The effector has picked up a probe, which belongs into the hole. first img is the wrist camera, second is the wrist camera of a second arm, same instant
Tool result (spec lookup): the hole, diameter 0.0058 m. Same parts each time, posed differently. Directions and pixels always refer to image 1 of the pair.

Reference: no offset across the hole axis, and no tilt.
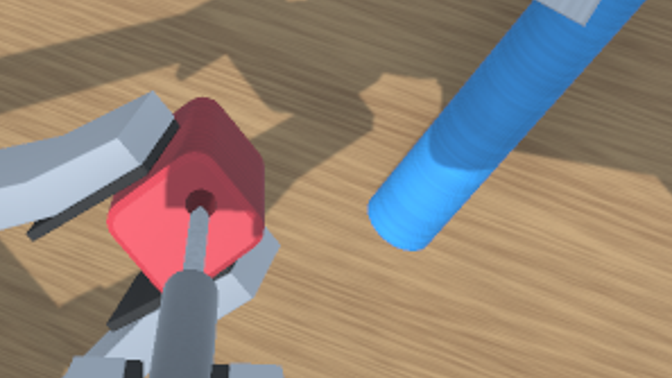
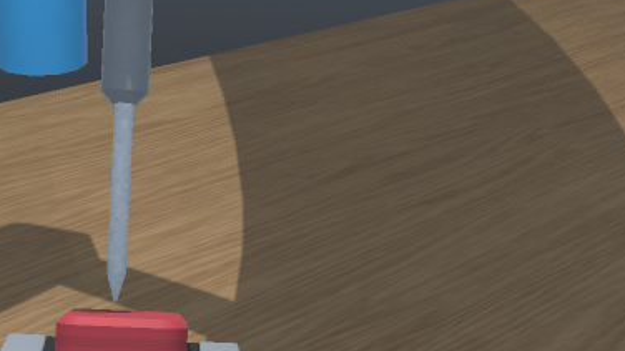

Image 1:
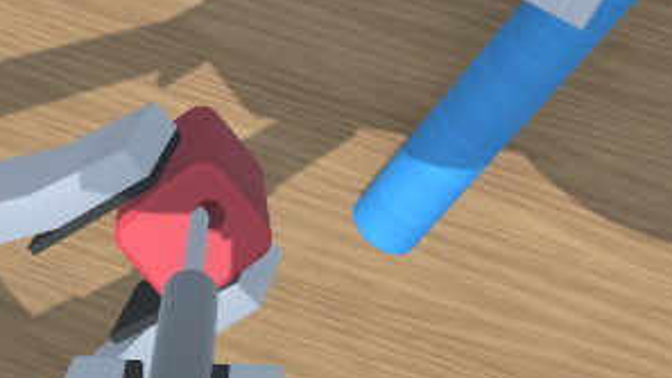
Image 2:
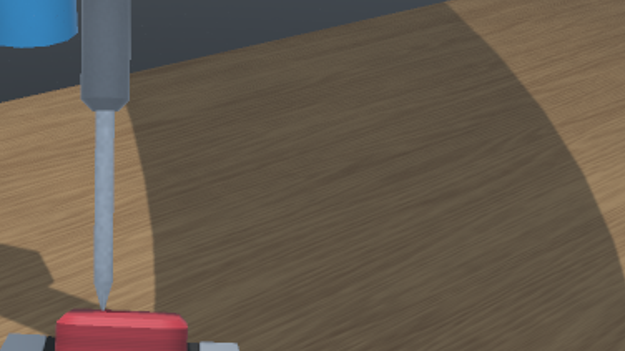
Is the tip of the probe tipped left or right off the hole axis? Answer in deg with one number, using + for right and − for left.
3
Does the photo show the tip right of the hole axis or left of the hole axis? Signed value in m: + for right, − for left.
-0.0016
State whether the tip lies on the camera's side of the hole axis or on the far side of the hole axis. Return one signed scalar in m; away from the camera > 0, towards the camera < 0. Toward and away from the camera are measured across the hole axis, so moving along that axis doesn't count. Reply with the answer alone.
-0.0015
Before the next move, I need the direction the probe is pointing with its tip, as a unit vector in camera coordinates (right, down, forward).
[0.00, -0.32, 0.95]
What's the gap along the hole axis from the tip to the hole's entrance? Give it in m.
0.0002 m

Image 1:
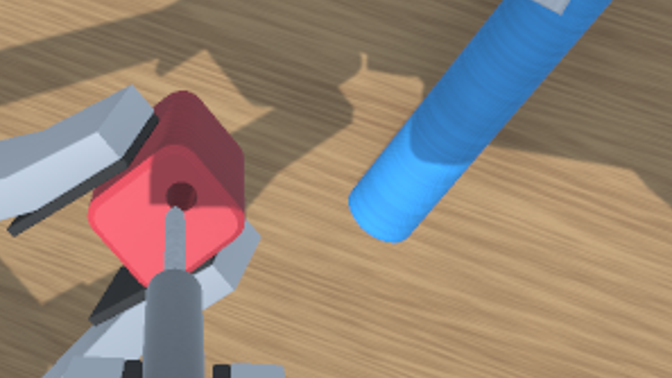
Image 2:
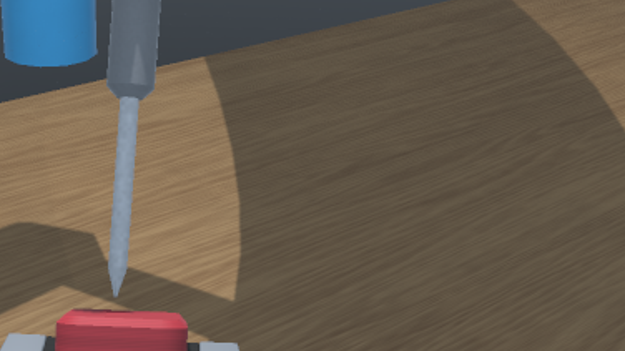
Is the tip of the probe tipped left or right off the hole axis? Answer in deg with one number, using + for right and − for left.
-2
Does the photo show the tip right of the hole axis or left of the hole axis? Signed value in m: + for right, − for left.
-0.0009
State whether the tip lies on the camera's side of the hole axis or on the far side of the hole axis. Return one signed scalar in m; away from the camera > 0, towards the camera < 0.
0.0010
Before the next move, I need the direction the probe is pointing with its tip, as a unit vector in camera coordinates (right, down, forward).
[-0.05, -0.33, 0.94]
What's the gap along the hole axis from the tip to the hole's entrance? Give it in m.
0.0028 m

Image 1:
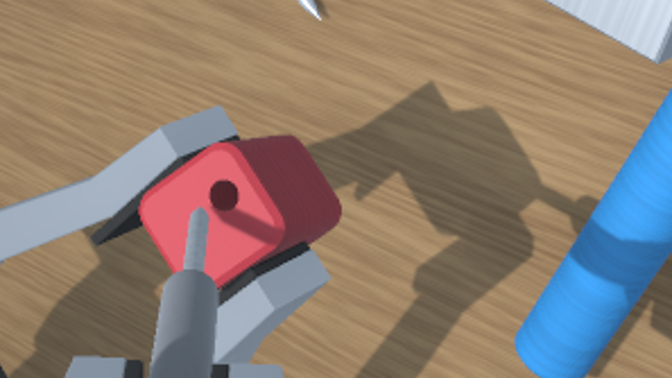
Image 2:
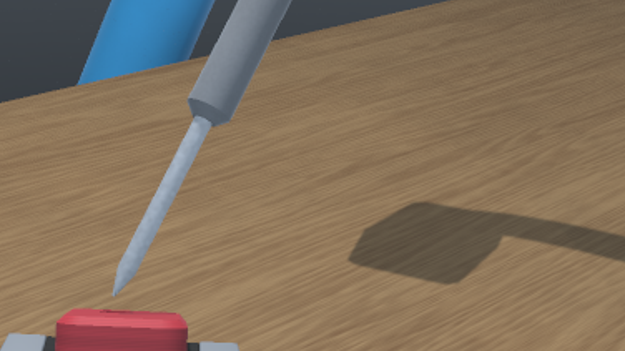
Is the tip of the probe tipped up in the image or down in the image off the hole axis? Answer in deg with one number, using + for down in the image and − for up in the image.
-20
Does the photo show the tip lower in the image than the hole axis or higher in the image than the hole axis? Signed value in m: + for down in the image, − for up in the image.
0.0013
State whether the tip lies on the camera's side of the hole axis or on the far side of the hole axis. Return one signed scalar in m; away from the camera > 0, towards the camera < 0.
0.0037
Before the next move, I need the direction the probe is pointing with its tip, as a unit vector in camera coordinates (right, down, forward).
[0.00, -0.32, 0.95]
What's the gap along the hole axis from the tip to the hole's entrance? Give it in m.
0.0030 m

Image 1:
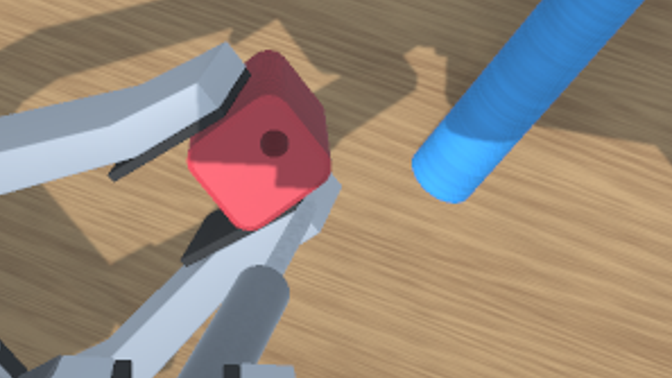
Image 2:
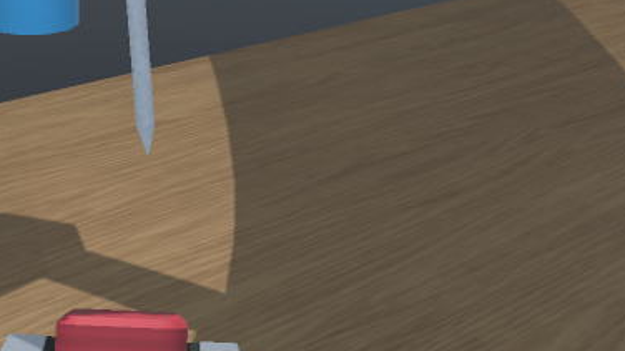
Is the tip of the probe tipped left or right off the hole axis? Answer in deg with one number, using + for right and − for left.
14
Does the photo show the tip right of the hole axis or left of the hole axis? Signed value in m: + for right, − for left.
0.0067
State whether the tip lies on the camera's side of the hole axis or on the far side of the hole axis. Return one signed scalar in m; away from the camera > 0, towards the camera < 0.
0.0010
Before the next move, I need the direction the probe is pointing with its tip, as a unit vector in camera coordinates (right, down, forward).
[0.24, -0.35, 0.91]
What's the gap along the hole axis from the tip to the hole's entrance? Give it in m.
0.0292 m

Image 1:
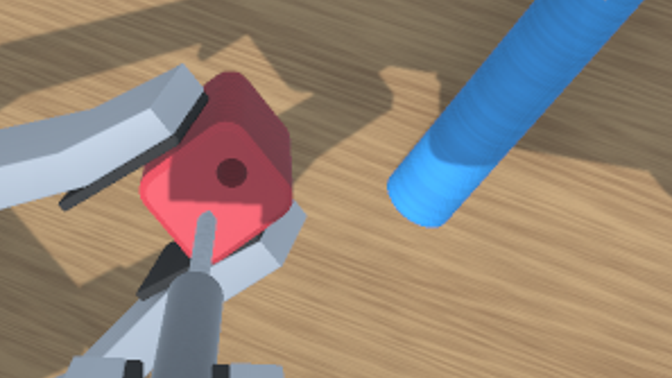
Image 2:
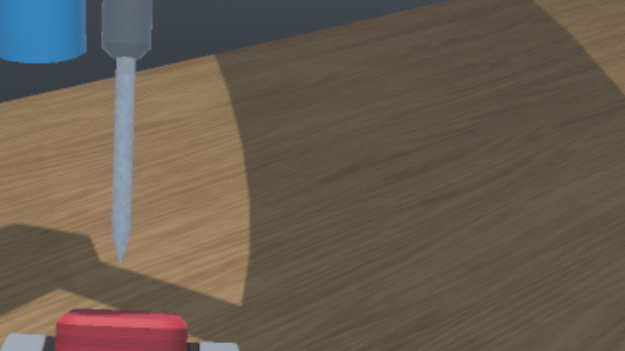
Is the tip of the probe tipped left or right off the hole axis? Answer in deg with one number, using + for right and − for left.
1
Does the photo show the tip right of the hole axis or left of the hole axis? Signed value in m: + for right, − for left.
-0.0036
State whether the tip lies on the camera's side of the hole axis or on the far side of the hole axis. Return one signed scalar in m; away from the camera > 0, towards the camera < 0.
0.0045
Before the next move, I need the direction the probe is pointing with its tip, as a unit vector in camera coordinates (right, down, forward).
[0.02, -0.32, 0.95]
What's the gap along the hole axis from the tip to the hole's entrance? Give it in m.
0.0090 m
